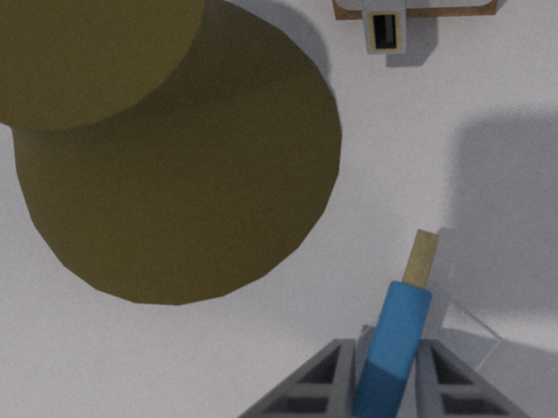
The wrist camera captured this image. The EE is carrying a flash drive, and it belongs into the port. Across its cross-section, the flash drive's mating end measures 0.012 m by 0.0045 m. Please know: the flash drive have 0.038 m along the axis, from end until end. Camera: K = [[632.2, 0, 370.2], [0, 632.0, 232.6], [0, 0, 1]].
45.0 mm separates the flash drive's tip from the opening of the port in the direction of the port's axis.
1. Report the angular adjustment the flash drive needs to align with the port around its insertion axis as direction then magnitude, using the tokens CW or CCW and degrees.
CCW 3
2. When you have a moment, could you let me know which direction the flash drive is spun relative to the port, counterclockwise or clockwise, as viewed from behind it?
Clockwise
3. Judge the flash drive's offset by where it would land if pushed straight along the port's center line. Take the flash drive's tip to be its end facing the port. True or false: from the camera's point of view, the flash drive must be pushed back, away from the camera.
False
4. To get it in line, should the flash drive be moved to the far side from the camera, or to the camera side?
To the camera side, 7.8 mm.
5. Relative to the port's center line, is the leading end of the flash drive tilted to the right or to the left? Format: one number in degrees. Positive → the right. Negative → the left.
17
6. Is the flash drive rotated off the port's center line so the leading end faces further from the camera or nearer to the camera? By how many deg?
1 deg further
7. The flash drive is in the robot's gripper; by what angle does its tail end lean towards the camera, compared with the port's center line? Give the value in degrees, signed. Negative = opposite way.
1
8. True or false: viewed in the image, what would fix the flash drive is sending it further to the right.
False
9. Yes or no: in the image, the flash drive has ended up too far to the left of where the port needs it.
No
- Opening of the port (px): (385, 32)
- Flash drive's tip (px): (427, 240)
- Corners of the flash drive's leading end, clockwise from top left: (418, 228), (440, 234), (435, 252), (415, 246)
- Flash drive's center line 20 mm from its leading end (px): (399, 333)
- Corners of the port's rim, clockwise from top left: (372, 14), (395, 13), (396, 48), (375, 49)
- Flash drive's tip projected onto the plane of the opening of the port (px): (423, 52)
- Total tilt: 17 deg
